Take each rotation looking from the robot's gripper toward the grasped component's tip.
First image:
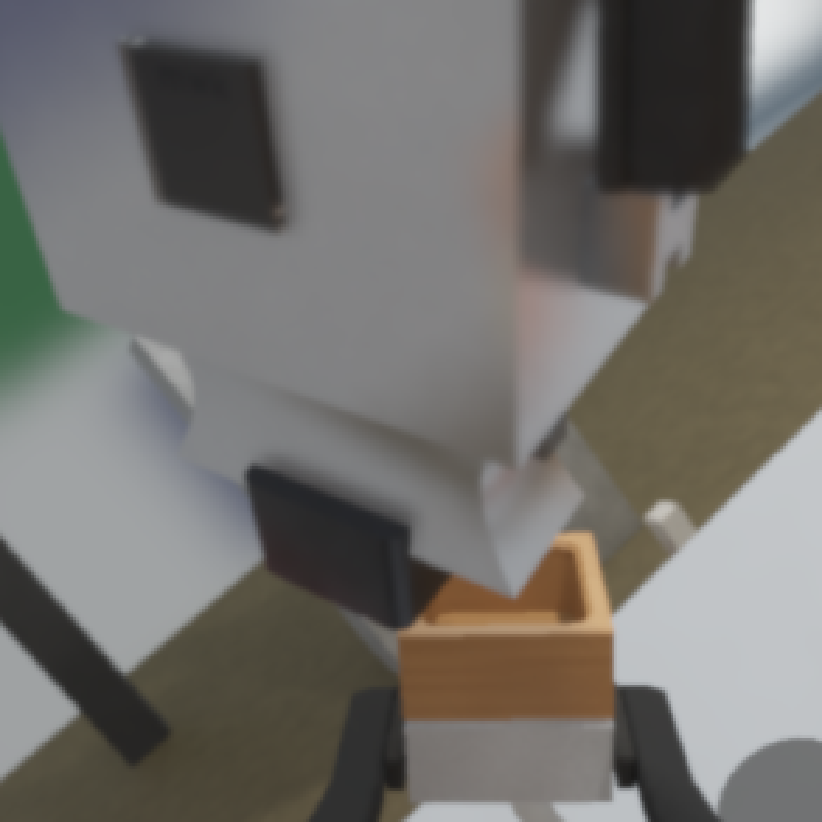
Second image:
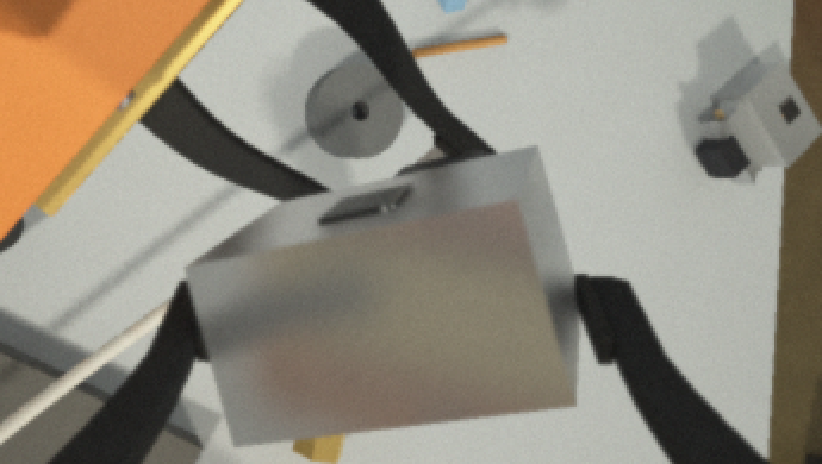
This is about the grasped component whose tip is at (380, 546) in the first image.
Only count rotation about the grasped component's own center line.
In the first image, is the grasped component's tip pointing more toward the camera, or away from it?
Away
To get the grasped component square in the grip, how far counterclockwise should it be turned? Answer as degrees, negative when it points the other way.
-15
